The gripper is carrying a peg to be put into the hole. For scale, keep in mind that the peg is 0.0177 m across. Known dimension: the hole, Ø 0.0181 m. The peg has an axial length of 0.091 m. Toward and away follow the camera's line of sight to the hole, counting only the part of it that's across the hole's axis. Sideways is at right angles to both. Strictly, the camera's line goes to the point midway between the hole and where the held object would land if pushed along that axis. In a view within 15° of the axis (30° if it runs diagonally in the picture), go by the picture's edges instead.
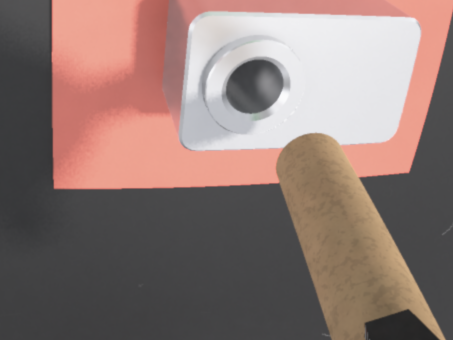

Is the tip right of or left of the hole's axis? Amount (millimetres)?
right, 1.4 mm

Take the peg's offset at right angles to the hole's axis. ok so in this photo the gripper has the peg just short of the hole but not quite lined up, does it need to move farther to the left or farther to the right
farther to the left

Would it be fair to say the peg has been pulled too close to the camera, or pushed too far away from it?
pushed

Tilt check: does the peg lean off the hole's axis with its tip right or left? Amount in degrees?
right, 5°

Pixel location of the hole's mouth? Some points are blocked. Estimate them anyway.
(256, 89)

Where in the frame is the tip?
(309, 161)

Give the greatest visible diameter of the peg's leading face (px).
62 px

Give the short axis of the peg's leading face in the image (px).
50 px

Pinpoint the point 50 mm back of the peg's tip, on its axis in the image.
(370, 301)

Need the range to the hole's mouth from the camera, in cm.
17.2 cm

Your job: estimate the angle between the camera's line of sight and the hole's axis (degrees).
32°

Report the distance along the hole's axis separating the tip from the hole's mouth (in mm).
34.0 mm

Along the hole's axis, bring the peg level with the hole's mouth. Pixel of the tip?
(268, 100)

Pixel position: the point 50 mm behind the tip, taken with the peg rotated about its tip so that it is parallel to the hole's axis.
(398, 302)

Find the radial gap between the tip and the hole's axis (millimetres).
5.7 mm
